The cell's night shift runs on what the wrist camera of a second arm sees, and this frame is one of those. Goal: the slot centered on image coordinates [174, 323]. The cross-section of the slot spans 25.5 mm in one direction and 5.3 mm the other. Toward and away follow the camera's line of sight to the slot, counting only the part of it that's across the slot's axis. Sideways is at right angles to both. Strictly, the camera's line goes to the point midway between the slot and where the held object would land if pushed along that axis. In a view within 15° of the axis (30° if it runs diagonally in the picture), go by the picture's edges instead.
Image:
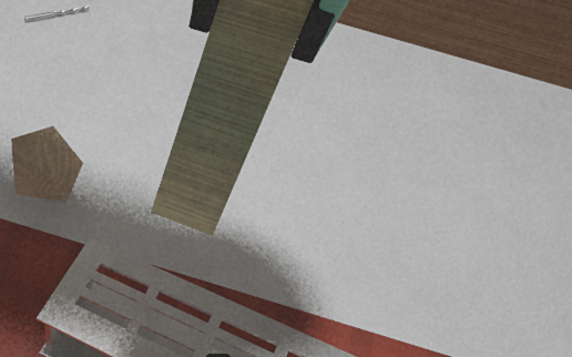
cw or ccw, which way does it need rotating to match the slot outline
cw
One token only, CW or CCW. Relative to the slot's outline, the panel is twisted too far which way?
CCW
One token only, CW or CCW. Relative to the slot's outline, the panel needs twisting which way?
CW
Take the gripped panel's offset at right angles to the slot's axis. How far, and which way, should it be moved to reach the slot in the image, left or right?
12 mm right
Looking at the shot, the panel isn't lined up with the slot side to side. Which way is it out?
Left
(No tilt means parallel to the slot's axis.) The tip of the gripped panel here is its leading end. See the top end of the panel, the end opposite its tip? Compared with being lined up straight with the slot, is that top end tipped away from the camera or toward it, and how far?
Away from the camera, 21 degrees.
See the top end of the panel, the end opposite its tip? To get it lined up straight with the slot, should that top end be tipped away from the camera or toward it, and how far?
Toward the camera, 21 degrees.
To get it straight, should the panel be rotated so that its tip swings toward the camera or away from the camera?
Away from the camera
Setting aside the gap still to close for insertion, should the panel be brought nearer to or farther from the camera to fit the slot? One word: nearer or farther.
nearer
